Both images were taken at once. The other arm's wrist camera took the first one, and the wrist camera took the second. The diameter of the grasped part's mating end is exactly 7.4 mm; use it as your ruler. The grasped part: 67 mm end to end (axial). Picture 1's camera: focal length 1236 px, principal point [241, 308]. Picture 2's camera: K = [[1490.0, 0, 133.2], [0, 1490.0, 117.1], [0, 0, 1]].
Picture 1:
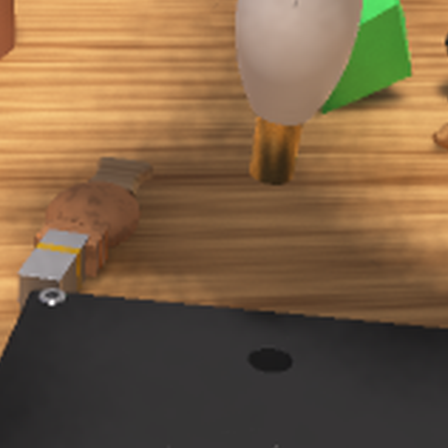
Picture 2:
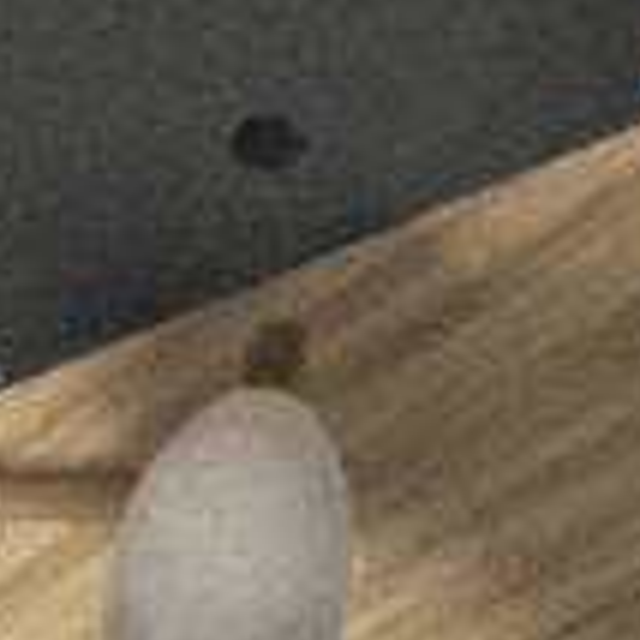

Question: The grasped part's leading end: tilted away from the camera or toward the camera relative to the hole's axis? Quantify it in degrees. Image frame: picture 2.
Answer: Away, 2.2°
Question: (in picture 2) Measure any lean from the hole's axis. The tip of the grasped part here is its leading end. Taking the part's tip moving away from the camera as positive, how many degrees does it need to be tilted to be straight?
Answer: -2.2°
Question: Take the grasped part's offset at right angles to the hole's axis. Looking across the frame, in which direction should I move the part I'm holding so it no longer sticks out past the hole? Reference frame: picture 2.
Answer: To the left.
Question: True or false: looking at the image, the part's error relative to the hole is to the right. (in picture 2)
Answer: True
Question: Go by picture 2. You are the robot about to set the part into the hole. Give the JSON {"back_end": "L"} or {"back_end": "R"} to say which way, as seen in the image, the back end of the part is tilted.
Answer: {"back_end": "L"}
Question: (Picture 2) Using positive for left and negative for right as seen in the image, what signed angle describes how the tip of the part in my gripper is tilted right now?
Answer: -6.9°
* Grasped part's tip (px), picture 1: [271, 173]
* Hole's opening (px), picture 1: [270, 359]
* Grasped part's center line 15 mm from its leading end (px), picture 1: [285, 91]
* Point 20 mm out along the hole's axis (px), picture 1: [279, 260]
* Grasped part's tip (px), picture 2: [286, 349]
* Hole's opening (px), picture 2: [268, 144]
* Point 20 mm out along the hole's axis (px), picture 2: [259, 249]
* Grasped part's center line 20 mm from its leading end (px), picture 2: [250, 497]
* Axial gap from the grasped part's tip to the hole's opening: 34.7 mm
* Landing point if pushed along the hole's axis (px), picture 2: [297, 149]
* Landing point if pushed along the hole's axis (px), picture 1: [257, 351]
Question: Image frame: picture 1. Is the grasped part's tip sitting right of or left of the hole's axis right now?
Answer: Left
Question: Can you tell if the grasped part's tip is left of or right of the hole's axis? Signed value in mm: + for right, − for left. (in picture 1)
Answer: -2.5
